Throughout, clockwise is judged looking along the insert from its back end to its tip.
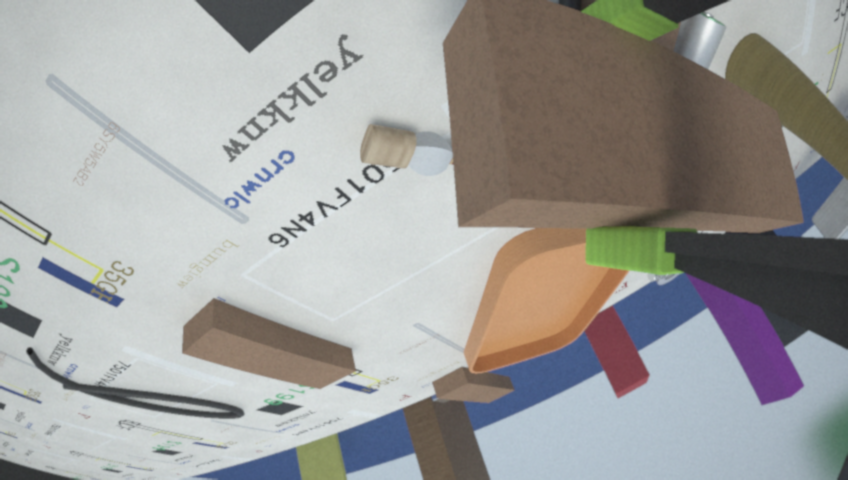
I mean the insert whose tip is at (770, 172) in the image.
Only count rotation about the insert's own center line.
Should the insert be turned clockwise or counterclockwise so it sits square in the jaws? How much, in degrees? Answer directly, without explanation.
12 deg clockwise

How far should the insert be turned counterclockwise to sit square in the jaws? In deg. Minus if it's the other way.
-12
